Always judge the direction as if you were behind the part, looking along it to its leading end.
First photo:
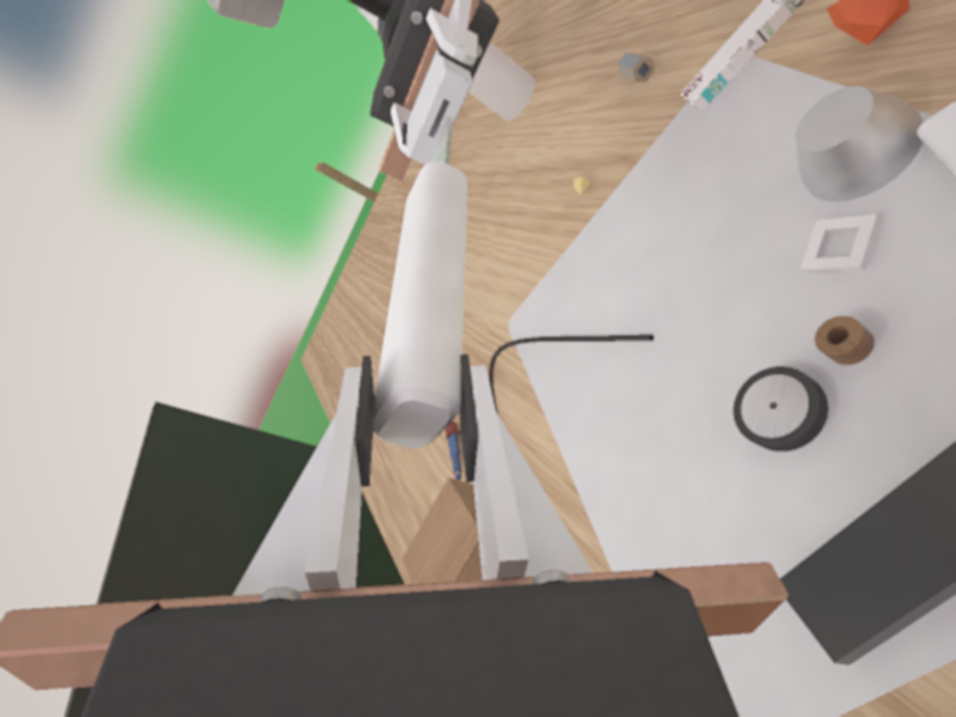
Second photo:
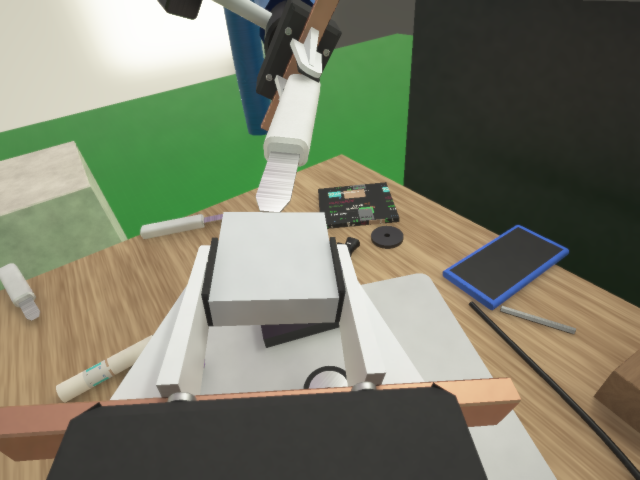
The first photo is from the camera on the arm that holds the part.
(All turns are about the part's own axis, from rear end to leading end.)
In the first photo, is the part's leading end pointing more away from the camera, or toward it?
away

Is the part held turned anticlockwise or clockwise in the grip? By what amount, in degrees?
clockwise, 24 deg
